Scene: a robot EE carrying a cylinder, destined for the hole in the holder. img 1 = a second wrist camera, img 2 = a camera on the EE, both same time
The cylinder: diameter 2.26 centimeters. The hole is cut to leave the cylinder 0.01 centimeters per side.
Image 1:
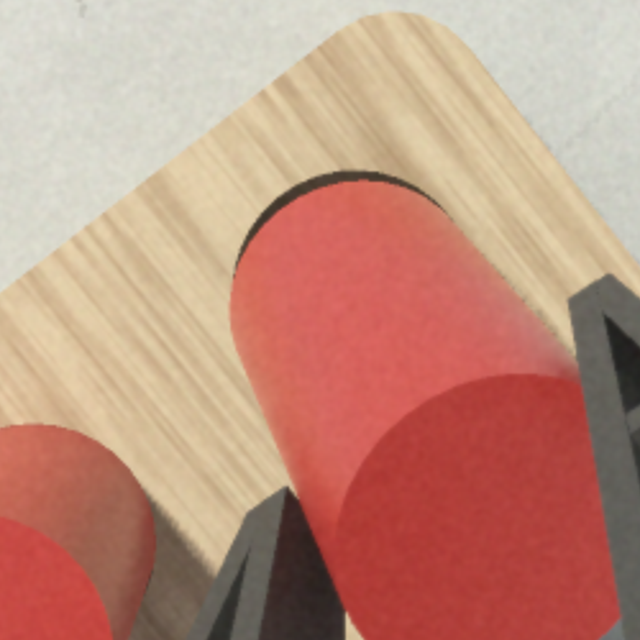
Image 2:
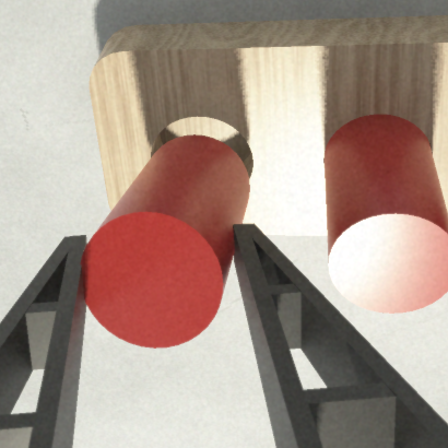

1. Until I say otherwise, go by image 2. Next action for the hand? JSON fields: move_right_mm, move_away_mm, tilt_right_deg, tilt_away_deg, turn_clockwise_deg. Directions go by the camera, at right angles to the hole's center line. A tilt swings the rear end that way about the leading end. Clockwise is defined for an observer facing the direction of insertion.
{"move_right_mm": 0.0, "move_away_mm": -0.1, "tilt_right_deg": 5, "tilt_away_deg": 16, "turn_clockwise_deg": 0}
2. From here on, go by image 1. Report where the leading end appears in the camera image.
[355, 302]
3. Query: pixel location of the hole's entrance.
[354, 290]
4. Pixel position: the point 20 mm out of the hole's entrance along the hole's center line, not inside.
[358, 318]
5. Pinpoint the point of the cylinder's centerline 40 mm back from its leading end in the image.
[475, 492]
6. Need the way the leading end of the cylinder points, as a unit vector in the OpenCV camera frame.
[-0.30, -0.23, 0.93]
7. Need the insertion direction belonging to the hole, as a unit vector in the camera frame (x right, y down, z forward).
[-0.11, -0.02, 0.99]
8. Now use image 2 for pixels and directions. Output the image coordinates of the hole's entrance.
[201, 161]
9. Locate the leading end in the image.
[196, 186]
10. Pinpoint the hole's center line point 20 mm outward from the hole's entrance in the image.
[190, 216]
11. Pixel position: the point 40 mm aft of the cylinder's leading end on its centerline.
[158, 264]
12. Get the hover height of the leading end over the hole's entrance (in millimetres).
9.6 mm
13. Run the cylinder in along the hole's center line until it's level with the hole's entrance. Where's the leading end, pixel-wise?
[201, 161]
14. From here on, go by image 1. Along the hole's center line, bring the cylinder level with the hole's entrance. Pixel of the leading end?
[354, 290]
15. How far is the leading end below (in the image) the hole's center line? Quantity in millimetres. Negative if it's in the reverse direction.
-0.1
